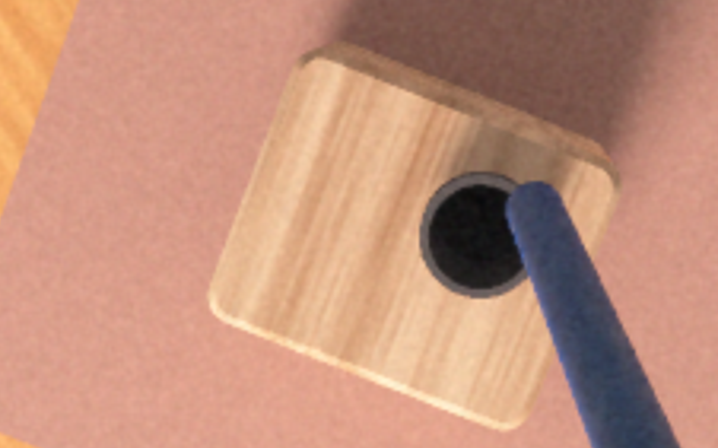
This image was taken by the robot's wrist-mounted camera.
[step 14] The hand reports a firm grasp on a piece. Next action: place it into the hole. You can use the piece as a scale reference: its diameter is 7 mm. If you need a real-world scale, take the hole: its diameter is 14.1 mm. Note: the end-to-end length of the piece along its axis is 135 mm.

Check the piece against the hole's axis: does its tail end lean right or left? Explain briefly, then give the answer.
Tip at (534, 208)
50 mm back along its center line: (589, 339)
If it were straight, that would be at (543, 260)
The difference has a component of 48.1 px right
At about 10.33 px/mm, that's 48.1 / 10.33 = 4.7 mm
Its tail end leans asin(4.7 / 50) = 5° that way, so its tip points left
=> right

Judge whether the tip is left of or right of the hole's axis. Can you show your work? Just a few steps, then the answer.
Tip at (534, 208), hole at (480, 237)
Gap along the axis ≈ 24.0 mm
Pushed straight in, it lands at (532, 190)
Its miss has a component of 50.9 px right
Scale that way ≈ 7.56 px/mm
Offset = 50.9 / 7.56 = 6.7 mm
=> right

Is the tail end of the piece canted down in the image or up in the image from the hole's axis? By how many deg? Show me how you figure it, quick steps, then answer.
Tip at (534, 208)
50 mm back along its center line: (589, 339)
If it were straight, that would be at (543, 260)
The difference has a component of 79.7 px down in the image
At about 10.19 px/mm, that's 79.7 / 10.19 = 7.8 mm
Its tail end leans asin(7.8 / 50) = 9° that way, so its tip points up in the image
=> down, 9°

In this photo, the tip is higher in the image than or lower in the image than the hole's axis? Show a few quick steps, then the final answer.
Tip at (534, 208), hole at (480, 237)
Gap along the axis ≈ 24.0 mm
Pushed straight in, it lands at (532, 190)
Its miss has a component of 46.7 px up in the image
Scale that way ≈ 7.52 px/mm
Offset = 46.7 / 7.52 = 6.2 mm
=> higher
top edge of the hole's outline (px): (481, 184)
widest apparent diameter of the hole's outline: 106 px
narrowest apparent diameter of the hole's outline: 104 px
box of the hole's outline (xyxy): [428, 184, 533, 289]
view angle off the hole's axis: 7°
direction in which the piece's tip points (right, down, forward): [-0.04, -0.31, 0.95]
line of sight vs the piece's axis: 16°
